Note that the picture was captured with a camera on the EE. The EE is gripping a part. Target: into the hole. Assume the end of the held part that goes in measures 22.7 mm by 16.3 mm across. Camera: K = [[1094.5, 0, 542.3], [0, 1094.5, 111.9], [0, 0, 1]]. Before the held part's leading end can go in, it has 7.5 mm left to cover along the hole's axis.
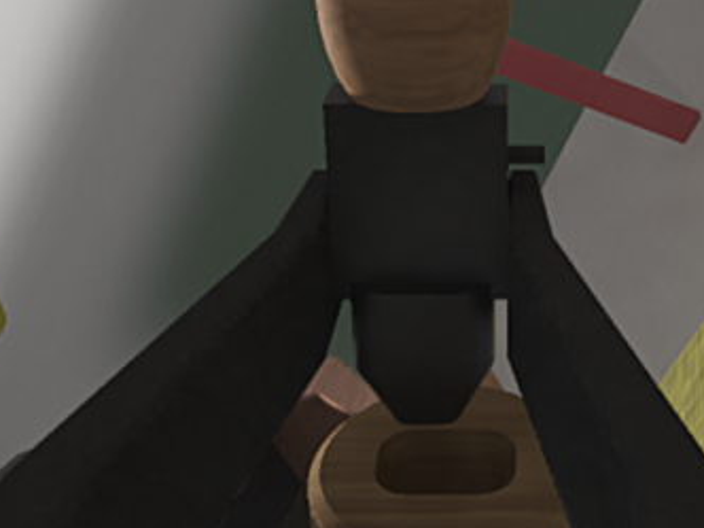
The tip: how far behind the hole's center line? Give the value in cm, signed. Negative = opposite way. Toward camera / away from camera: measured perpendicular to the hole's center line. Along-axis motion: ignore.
0.37

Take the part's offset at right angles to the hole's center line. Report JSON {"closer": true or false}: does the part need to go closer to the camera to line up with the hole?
{"closer": true}

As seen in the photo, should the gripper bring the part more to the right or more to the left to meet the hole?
It should bring it more to the right.

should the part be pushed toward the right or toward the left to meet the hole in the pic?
toward the right

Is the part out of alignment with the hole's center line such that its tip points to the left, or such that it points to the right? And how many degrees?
0°

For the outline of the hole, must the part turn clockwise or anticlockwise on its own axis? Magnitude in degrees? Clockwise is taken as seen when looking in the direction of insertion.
0°

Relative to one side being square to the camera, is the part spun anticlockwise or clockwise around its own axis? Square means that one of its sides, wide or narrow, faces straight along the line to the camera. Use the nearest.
Clockwise
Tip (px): [427, 410]
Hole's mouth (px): [446, 460]
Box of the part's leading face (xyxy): [393, 395, 461, 424]
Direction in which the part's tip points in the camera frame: [-0.01, 0.94, 0.35]
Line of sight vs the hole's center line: 52°
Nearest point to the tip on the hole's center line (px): [445, 422]
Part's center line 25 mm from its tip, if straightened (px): [423, 277]
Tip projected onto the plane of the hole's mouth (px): [428, 447]
